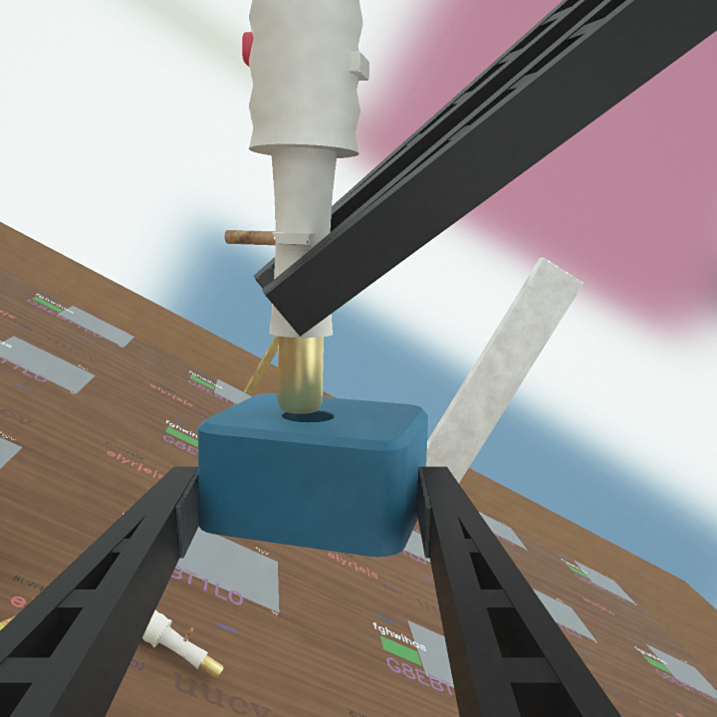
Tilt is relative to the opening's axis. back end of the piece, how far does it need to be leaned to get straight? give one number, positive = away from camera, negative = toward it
+2°
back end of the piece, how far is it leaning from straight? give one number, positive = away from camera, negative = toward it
-2°
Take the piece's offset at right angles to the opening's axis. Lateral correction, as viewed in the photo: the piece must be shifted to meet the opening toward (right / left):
Right
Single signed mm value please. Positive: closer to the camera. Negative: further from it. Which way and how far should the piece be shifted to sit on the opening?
1.3
